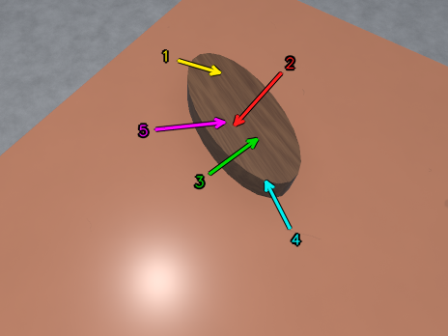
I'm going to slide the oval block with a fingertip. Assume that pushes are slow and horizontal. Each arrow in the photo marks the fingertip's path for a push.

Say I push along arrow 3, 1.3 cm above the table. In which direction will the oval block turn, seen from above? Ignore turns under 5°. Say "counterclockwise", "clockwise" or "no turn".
counterclockwise
